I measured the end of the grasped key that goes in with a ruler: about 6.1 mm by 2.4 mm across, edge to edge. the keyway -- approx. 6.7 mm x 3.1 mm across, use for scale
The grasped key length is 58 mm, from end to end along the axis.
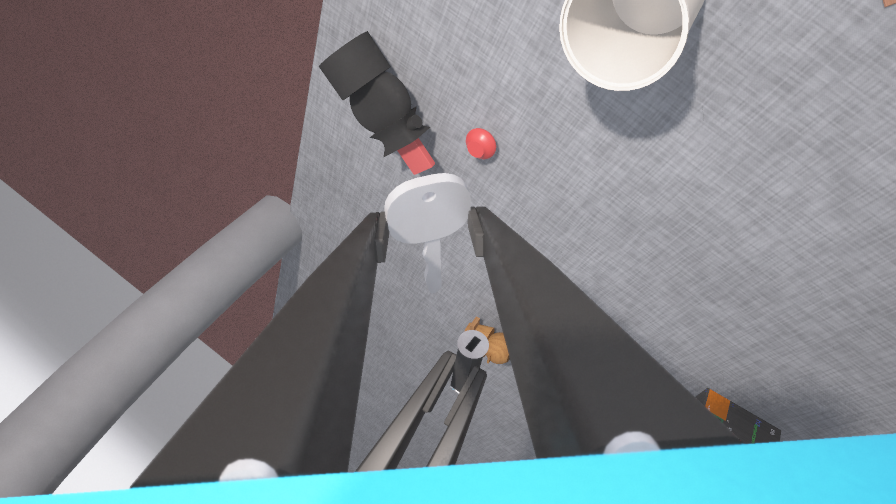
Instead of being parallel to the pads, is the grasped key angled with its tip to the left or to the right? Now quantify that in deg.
0.0°
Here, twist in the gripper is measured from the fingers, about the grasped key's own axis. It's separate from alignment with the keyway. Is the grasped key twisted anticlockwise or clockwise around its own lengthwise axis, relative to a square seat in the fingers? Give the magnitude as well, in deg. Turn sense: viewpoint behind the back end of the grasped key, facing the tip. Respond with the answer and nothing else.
12.7° anticlockwise
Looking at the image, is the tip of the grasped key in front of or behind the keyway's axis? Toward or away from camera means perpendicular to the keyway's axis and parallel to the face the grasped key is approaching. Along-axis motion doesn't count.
Behind
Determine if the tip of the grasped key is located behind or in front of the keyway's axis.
Behind
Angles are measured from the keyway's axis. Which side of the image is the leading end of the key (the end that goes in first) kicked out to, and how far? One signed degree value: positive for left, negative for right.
-4.7°
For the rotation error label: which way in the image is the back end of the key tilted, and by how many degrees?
Left, 4.7°
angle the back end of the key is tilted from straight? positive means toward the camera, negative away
+2.9°
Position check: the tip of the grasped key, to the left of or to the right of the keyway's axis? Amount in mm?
18.1 mm left
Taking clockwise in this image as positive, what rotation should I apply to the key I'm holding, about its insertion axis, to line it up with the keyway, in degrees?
-37.0°
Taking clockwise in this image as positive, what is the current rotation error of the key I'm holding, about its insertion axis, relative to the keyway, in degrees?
+37.0°
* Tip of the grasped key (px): (432, 290)
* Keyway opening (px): (473, 344)
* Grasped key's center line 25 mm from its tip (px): (430, 250)
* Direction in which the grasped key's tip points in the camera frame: [0.01, 0.59, 0.81]
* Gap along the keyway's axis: 16.5 mm
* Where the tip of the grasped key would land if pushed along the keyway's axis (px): (430, 314)
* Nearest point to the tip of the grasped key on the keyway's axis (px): (478, 321)
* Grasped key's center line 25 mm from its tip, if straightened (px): (437, 248)
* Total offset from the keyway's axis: 20.5 mm
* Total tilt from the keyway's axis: 5.5°
